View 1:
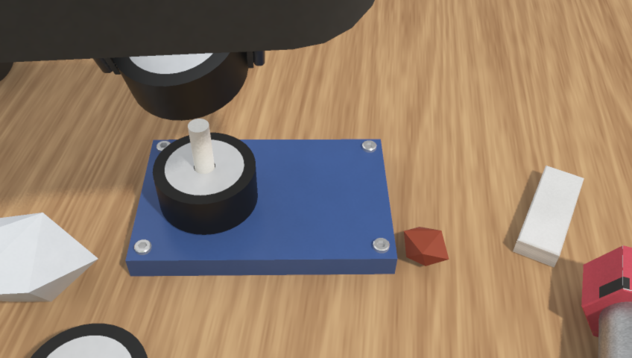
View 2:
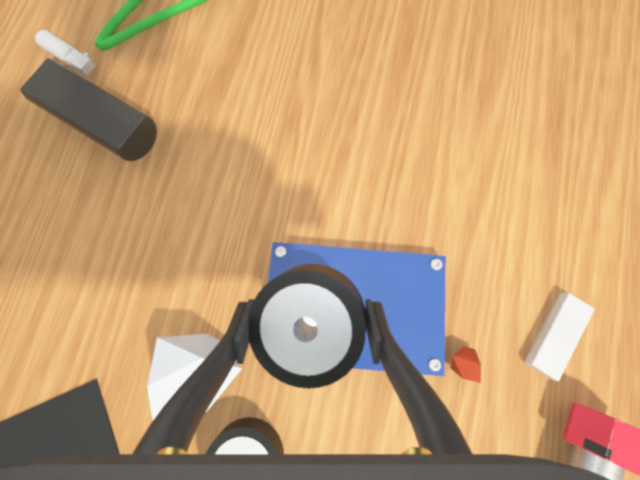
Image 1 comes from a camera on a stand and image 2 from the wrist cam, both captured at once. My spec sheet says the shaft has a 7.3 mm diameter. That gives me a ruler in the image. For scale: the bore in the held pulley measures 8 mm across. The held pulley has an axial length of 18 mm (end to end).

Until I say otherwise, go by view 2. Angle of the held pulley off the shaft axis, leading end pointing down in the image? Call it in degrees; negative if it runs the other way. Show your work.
Leading end at [313, 315]
10 mm back along its center line: [309, 322]
If it were straight, that would be at [312, 315]
The difference has a component of 7.5 px down in the image
At about 3.04 px/mm, that's 7.5 / 3.04 = 2.5 mm
Its rear end leans asin(2.5 / 10) = 14° that way, so its leading end points up in the image
=> -14
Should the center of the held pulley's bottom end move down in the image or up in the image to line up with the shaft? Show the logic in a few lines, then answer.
Leading end at [313, 315], shaft at [314, 306]
Gap along the axis ≈ 25.3 mm
Pushed straight on, it lands at [314, 314]
Its miss has a component of 8.1 px down in the image
Scale that way ≈ 2.33 px/mm
Offset = 8.1 / 2.33 = 3.5 mm
=> up
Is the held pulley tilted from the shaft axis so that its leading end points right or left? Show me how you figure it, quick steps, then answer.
Leading end at [313, 315]
10 mm back along its center line: [309, 322]
If it were straight, that would be at [312, 315]
The difference has a component of 3.8 px left
At about 2.96 px/mm, that's 3.8 / 2.96 = 1.3 mm
Its rear end leans asin(1.3 / 10) = 7° that way, so its leading end points right
=> right
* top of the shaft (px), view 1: [198, 125]
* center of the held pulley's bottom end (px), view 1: [189, 72]
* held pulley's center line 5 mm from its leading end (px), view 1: [185, 62]
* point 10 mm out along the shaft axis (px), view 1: [194, 103]
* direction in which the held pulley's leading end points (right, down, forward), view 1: [0.08, 0.48, 0.87]
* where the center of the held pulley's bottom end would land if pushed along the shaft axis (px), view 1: [198, 132]
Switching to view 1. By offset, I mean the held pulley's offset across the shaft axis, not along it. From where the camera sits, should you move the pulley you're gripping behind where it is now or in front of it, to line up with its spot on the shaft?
Behind
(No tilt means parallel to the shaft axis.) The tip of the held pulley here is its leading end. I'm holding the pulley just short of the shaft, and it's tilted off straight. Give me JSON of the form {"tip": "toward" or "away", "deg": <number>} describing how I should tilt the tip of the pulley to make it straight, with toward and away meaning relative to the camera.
{"tip": "toward", "deg": 13}
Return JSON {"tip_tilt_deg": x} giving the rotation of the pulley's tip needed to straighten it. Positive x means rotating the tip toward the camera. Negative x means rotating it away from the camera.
{"tip_tilt_deg": 13}
